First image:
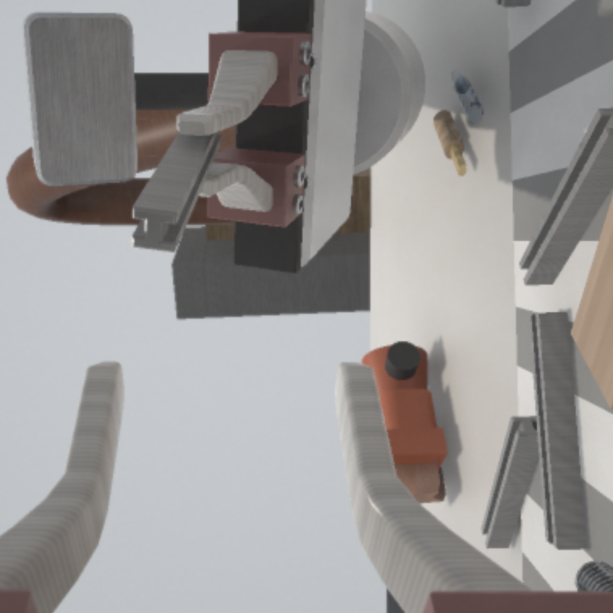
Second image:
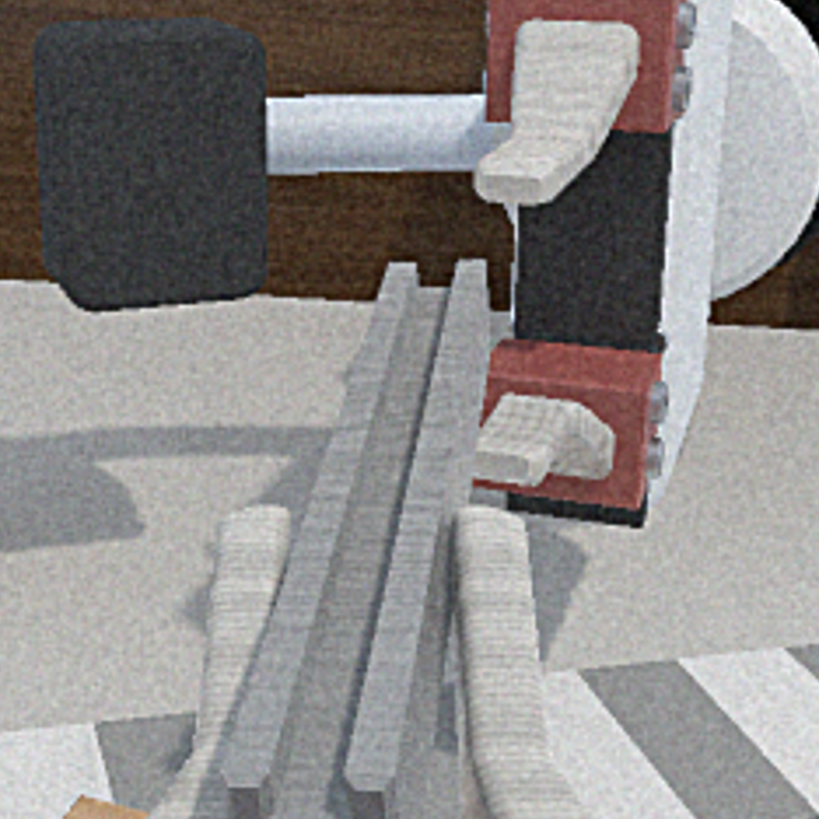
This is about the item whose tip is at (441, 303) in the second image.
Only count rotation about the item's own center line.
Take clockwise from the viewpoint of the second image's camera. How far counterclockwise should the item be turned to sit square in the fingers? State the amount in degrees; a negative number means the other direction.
-5
